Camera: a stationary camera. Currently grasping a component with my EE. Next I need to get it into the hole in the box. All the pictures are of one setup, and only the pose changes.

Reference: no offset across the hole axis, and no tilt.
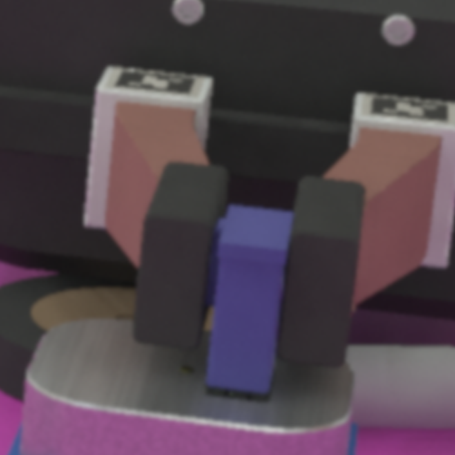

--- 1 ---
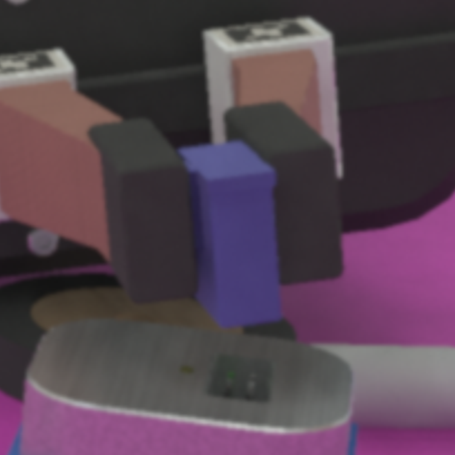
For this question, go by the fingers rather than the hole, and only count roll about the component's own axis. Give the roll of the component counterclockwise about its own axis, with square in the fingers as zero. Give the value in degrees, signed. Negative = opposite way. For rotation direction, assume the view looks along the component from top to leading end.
2
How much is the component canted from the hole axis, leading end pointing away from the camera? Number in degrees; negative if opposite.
0
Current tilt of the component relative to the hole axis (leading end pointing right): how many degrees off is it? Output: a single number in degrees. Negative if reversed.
11
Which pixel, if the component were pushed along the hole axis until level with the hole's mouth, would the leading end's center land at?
(227, 387)

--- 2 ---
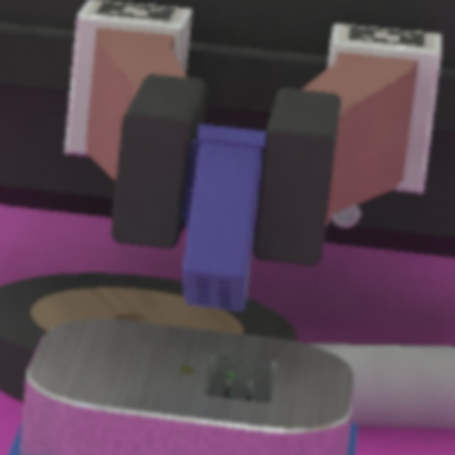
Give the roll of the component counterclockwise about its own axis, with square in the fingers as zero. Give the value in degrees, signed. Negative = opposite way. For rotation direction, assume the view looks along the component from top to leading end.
0
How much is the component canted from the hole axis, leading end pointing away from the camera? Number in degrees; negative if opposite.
-32
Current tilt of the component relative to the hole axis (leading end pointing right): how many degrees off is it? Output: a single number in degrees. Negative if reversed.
-1
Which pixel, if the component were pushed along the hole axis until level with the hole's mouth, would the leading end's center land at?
(205, 374)

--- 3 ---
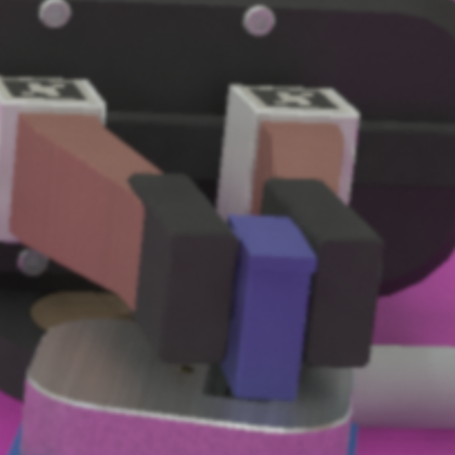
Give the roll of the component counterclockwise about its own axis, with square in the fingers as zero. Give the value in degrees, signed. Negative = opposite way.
-5
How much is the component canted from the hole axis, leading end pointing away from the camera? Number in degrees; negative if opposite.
0
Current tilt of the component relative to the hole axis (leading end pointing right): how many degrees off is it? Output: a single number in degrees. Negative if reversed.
0
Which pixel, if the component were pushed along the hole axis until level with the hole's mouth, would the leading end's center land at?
(254, 379)

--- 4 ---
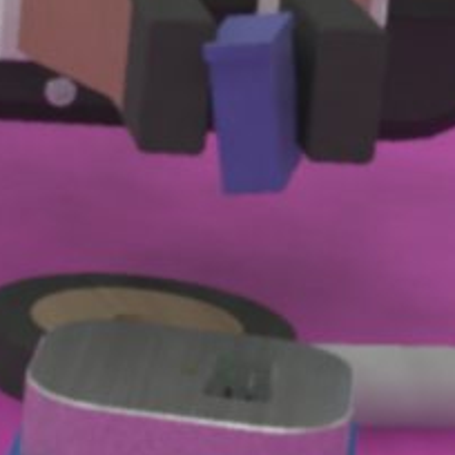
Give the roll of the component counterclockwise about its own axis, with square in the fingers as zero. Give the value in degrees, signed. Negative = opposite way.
-19
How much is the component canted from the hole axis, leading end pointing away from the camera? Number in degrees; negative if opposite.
0
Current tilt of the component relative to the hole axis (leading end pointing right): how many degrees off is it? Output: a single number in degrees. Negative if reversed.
11
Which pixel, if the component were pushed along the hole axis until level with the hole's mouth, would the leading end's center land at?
(241, 371)

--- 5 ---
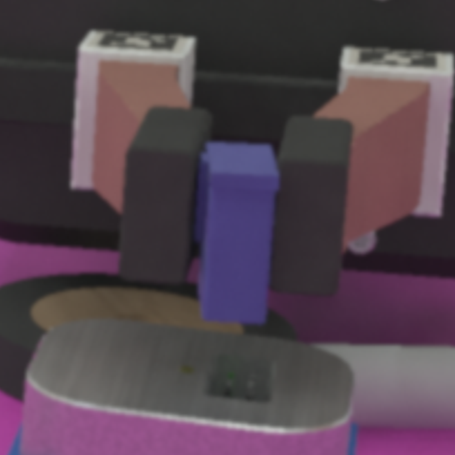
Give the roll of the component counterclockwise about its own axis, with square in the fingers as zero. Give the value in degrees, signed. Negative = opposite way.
6
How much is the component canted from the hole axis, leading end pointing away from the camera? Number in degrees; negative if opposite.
-2
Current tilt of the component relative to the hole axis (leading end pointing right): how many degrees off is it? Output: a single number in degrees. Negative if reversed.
2
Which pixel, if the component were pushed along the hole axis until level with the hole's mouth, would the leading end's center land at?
(222, 377)

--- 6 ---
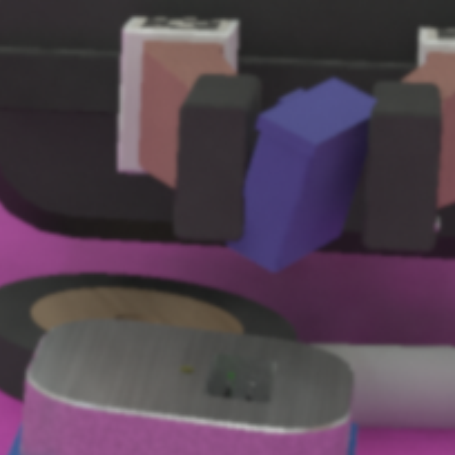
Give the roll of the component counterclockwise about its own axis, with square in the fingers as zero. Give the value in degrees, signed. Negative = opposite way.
-28
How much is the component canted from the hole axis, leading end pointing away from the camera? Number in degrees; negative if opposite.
13
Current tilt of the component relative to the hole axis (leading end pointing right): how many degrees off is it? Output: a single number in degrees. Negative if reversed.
-10
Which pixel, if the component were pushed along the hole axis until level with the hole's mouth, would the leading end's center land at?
(267, 375)

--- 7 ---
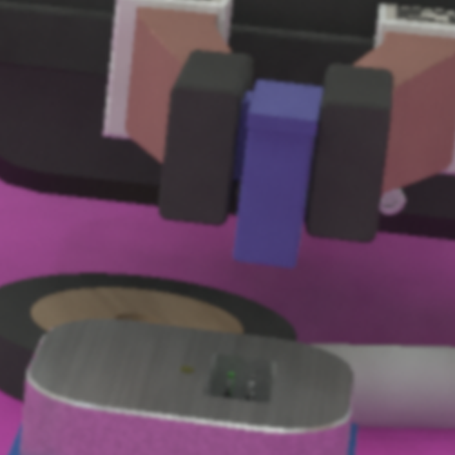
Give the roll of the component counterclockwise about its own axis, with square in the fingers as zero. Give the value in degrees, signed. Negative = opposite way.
0
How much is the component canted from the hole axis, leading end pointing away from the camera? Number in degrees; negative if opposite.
1
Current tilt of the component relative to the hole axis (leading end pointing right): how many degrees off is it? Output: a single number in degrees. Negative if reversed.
-1
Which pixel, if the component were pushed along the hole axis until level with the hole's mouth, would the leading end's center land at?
(252, 380)
